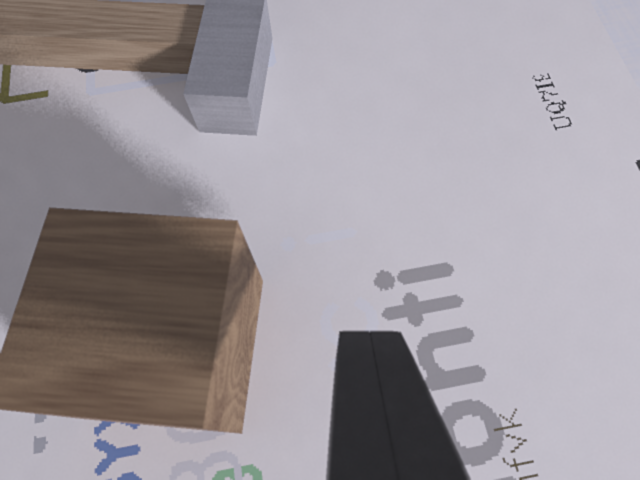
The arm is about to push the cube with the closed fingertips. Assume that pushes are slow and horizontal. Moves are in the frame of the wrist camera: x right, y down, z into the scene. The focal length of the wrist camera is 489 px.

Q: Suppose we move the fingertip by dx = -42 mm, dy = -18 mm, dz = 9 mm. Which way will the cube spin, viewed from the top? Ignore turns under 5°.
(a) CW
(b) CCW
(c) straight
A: b
